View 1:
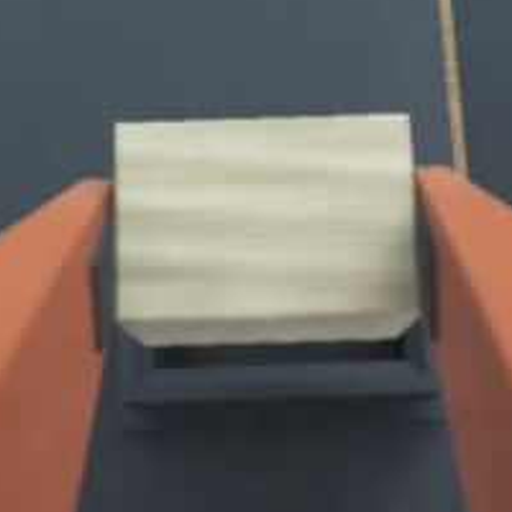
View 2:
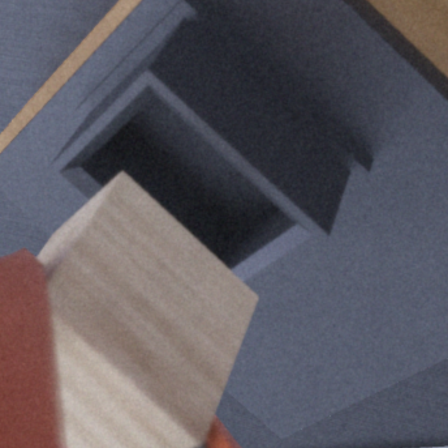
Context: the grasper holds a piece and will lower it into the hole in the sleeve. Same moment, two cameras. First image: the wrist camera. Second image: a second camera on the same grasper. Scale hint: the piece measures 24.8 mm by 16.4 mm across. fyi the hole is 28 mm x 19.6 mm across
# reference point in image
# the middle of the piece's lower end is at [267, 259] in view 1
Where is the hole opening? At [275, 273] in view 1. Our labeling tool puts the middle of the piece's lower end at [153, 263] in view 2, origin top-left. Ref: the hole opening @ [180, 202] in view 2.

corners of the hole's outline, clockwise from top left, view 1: [150, 192], [393, 181], [406, 358], [151, 367]
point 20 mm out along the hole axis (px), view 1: [270, 240]
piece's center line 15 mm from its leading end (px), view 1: [266, 237]
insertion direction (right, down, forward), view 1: [0.05, 0.36, 0.93]
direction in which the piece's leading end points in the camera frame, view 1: [0.03, 0.32, 0.95]
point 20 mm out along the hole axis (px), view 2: [134, 286]
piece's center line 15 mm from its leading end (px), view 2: [116, 332]
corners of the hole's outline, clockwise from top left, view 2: [74, 174], [150, 101], [293, 232], [207, 291]
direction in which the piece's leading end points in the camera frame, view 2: [0.37, -0.53, 0.76]
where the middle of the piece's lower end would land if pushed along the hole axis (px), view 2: [187, 200]
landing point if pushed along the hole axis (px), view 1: [271, 282]
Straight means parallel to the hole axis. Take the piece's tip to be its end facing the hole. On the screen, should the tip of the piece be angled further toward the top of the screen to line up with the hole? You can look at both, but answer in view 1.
No
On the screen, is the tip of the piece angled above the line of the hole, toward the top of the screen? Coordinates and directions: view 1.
Yes
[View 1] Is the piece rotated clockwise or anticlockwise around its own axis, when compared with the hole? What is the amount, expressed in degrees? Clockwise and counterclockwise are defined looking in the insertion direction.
0°
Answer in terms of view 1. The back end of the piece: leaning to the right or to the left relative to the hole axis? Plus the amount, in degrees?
1° right
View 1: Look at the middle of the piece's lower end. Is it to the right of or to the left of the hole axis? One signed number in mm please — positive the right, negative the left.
-0.4
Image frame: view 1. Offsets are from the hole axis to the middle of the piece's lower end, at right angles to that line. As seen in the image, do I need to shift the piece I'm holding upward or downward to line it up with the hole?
upward
